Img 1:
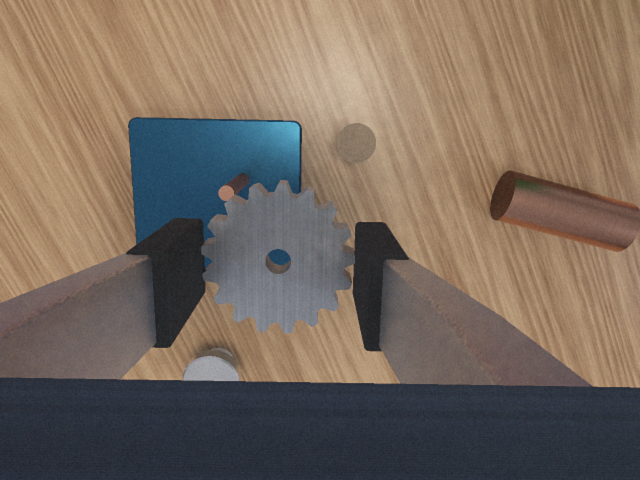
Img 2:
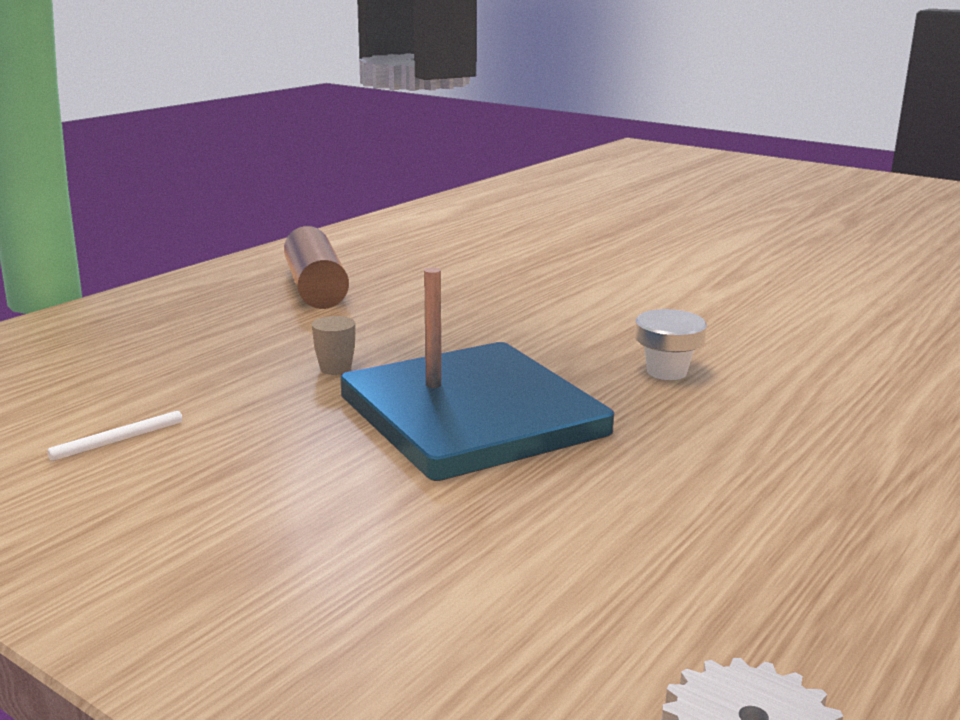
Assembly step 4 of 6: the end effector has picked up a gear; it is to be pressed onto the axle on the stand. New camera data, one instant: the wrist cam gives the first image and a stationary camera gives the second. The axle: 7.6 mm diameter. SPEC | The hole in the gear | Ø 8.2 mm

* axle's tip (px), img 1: (226, 193)
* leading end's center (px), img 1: (280, 253)
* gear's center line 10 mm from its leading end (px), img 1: (278, 261)
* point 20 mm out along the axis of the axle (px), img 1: (218, 200)
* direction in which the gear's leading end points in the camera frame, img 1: [-0.01, -0.24, 0.97]
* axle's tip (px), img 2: (432, 270)
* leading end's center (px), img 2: (415, 83)
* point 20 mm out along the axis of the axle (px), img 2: (432, 226)
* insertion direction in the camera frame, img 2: [-0.01, 0.92, 0.38]
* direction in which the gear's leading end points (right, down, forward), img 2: [-0.01, 0.92, 0.38]
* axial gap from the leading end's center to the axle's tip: 77.6 mm
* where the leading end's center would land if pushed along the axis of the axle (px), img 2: (417, 250)
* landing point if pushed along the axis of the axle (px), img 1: (291, 211)
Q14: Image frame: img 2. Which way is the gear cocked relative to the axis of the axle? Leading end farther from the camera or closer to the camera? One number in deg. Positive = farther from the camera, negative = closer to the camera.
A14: 0
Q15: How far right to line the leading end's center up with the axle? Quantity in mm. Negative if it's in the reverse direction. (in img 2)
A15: 6.6
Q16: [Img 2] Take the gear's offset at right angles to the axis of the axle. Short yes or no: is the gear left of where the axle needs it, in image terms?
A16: Yes
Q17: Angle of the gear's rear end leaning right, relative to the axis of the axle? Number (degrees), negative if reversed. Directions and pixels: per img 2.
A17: 0
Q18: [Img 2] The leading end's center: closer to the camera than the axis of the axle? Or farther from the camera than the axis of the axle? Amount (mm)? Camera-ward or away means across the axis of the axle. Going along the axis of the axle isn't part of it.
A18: farther, 31.8 mm
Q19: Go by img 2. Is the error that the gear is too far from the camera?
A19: Yes
